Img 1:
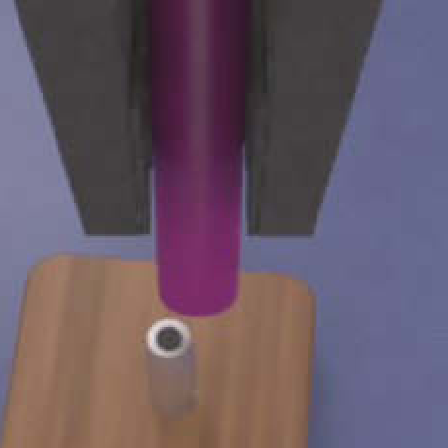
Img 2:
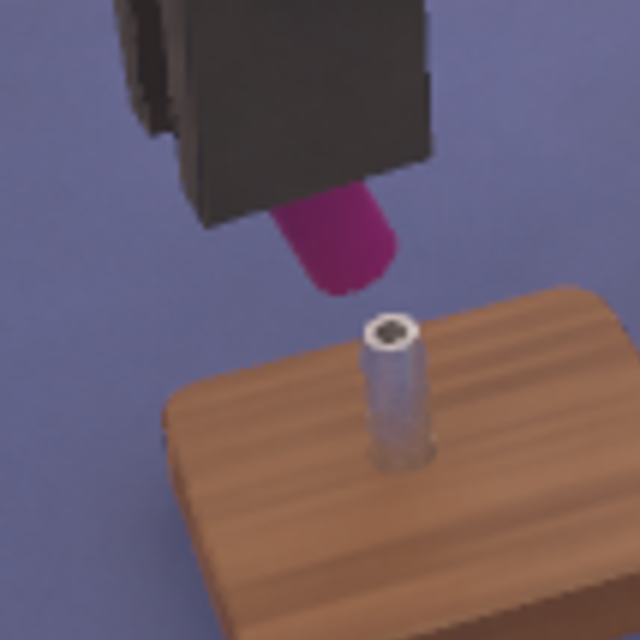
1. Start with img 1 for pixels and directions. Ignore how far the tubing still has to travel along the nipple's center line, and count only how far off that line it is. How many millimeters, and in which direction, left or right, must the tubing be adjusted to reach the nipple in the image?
3.6 mm, left
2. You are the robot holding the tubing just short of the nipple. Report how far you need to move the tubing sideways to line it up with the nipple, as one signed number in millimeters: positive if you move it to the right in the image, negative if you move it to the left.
-3.6 mm
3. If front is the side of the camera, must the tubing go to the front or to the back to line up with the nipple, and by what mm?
To the front, 1.7 mm.
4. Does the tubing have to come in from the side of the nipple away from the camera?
Yes
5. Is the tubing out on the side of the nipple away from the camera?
Yes
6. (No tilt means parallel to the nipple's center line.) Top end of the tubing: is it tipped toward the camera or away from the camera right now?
away
